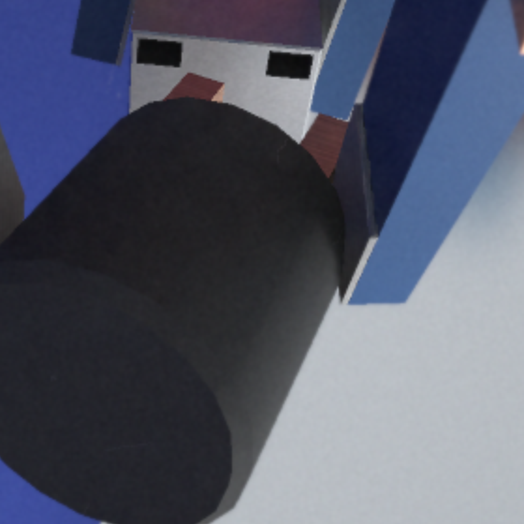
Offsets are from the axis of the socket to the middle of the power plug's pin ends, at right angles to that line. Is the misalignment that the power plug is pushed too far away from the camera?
No
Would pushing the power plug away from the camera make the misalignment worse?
No
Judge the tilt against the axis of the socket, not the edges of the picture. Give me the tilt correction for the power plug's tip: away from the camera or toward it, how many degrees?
Toward the camera, 9°
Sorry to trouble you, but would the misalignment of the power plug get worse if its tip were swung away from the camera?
Yes
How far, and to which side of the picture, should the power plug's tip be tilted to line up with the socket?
20° to the left
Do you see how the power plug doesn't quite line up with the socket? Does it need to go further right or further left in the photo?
It needs to go further left.
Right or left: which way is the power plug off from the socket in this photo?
It's off to the right.
